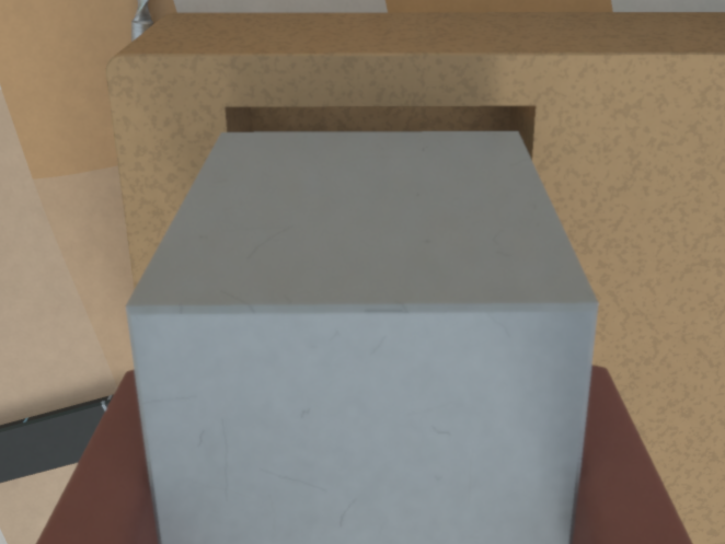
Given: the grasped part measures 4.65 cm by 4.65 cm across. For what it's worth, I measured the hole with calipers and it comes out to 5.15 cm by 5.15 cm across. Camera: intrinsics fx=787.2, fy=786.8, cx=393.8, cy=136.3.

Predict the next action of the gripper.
It's lined up and straight, so guide it straight in.

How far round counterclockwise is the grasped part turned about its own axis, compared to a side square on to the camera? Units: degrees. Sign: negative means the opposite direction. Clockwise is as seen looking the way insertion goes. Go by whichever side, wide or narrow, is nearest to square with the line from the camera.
2
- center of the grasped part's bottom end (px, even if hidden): (371, 260)
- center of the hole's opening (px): (381, 244)
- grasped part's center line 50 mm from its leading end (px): (365, 489)
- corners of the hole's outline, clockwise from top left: (224, 106), (536, 105), (518, 364), (245, 367)
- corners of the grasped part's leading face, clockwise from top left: (226, 134), (513, 133), (499, 371), (245, 373)
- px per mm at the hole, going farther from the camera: 5.0
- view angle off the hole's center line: 28 degrees
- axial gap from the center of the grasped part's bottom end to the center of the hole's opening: 7.3 mm
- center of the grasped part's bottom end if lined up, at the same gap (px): (381, 265)
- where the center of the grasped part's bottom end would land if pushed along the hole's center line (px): (371, 240)
